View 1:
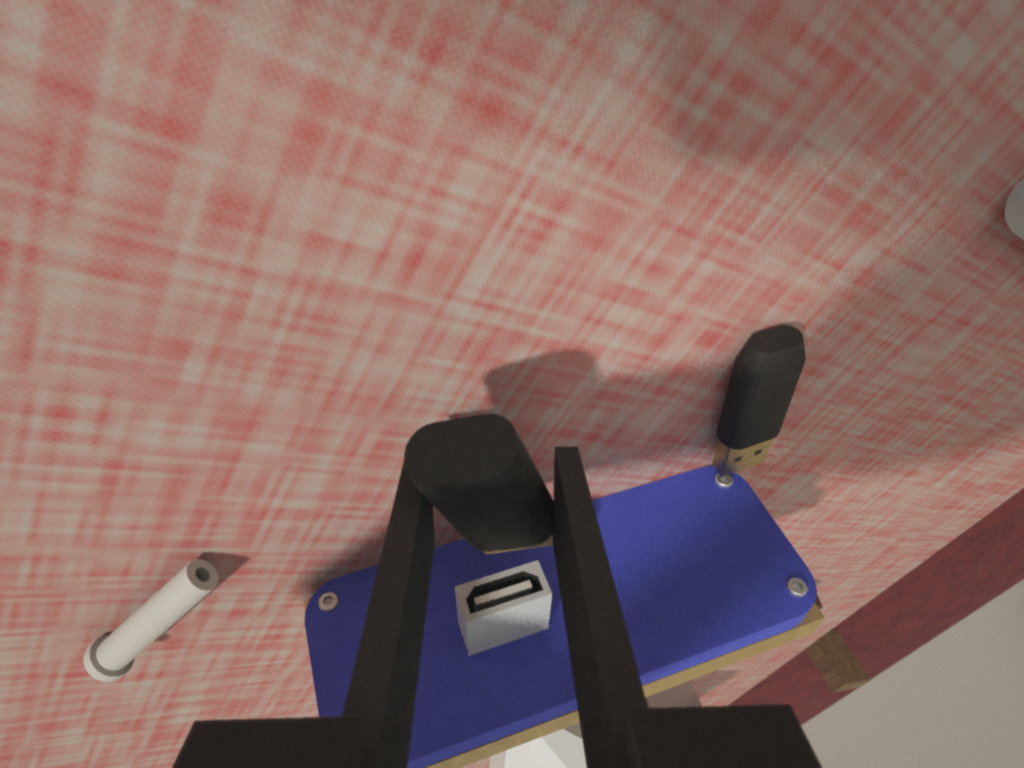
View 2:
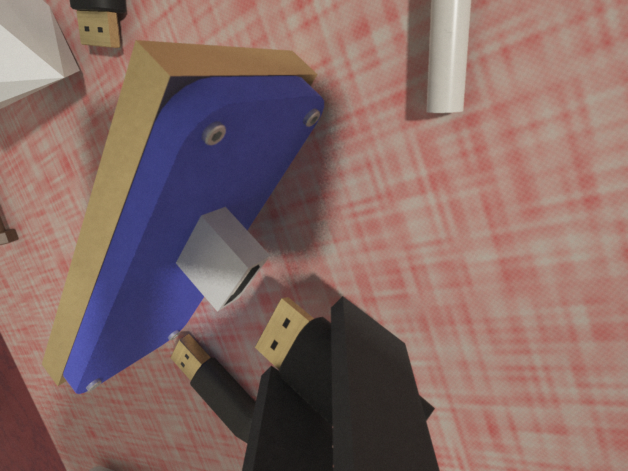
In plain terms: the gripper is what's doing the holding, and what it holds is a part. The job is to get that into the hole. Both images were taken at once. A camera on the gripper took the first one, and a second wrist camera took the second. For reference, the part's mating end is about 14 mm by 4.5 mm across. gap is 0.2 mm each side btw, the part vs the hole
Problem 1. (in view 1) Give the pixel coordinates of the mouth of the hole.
(503, 590)
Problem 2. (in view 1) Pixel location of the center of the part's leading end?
(522, 537)
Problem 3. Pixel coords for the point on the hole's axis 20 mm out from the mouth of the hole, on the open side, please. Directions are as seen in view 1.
(503, 534)
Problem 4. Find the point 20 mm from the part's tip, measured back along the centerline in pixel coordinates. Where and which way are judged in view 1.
(494, 498)
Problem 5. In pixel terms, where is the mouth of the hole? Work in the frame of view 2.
(243, 284)
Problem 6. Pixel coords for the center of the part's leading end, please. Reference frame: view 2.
(272, 321)
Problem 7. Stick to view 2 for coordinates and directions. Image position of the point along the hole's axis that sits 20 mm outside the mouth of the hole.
(303, 352)
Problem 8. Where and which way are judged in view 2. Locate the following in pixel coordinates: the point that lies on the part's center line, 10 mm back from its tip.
(303, 348)
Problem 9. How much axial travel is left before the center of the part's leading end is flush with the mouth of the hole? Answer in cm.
1.0 cm
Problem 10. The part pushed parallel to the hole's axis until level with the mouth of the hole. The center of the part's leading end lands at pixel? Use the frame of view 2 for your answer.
(245, 289)
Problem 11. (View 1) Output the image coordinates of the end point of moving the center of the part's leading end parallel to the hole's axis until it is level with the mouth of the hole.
(521, 564)
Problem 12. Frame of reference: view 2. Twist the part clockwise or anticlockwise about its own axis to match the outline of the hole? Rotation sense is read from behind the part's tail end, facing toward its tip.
anticlockwise
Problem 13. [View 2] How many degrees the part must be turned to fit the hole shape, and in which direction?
18° counterclockwise
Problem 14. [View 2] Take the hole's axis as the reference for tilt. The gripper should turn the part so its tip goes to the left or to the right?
So the tip goes to the right.
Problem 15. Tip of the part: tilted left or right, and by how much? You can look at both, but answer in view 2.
Left by 7°
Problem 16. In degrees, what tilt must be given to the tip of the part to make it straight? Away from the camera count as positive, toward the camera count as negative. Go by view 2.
-18°
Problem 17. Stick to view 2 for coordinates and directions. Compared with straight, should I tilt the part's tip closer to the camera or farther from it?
Closer to the camera.
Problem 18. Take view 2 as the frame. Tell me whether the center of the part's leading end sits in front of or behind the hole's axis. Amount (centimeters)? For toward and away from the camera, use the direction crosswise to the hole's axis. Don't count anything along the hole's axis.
0.6 cm behind
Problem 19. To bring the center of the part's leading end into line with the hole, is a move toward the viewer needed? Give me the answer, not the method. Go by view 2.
yes
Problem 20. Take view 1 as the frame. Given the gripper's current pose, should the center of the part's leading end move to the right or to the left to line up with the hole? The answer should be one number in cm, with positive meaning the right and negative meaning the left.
-0.3
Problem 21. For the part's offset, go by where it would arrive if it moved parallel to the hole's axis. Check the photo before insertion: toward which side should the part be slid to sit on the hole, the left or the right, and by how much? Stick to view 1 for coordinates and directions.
The left, 3 mm
